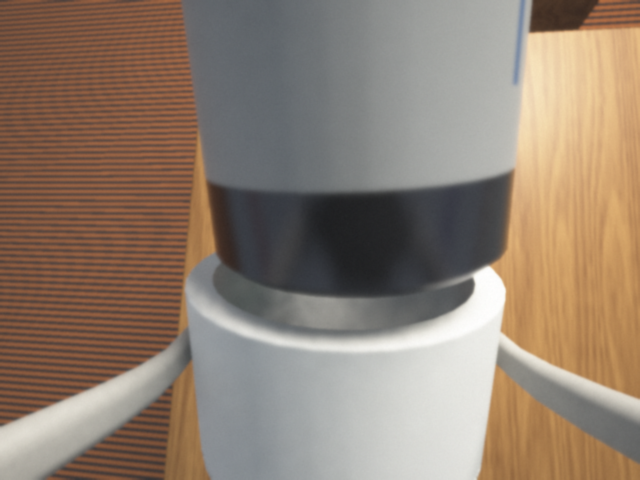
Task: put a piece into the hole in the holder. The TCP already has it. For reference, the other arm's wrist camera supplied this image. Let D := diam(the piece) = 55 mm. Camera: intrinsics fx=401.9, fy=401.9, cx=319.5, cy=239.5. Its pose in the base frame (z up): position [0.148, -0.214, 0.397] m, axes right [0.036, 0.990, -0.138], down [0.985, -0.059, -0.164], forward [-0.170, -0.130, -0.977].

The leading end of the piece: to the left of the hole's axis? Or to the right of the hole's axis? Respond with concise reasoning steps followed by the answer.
Leading end at (356, 241), hole at (341, 267)
Gap along the axis ≈ 8.4 mm
Pushed straight in, it lands at (355, 280)
Its miss has a component of 14.0 px right
Scale that way ≈ 4.63 px/mm
Offset = 14.0 / 4.63 = 3.0 mm
Final answer: Right

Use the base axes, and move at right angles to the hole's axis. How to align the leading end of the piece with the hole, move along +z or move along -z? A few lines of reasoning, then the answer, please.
Move right ≈ -3.0 mm, along [0.07, 1.00, -0.07]
Move to the far side ≈ 7.7 mm, along [-0.44, -0.03, -0.90]
z: -3.0 × -0.07 + 7.7 × -0.9 = -6.7 mm
Final answer: -z

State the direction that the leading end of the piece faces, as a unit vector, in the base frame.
[0.89, -0.05, -0.46]

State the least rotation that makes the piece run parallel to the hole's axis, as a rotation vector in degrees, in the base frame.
[-1, -1, -2]

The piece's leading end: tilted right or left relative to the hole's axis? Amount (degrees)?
Right, 3°

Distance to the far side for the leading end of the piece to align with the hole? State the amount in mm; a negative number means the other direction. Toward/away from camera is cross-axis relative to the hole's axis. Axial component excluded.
7.7

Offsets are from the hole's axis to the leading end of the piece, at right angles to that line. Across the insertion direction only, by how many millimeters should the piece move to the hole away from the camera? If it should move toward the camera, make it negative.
+7.7 mm

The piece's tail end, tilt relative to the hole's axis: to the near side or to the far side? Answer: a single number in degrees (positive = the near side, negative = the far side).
1

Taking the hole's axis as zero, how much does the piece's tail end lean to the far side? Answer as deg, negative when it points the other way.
-1

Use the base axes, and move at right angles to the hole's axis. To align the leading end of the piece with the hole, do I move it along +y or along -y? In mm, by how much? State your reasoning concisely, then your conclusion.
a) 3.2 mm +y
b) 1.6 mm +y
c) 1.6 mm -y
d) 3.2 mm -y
Move right ≈ -3.0 mm, along [0.07, 1.00, -0.07]
Move to the far side ≈ 7.7 mm, along [-0.44, -0.03, -0.90]
y: -3.0 × 1.0 + 7.7 × -0.03 = -3.2 mm
Final answer: d

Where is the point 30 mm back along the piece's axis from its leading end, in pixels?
(353, 82)

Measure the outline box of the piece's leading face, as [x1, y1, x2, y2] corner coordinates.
[228, 211, 494, 298]

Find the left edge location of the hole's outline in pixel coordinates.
(219, 264)

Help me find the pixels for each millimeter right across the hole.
4.4

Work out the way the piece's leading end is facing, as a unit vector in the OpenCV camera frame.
[0.05, 0.95, 0.30]
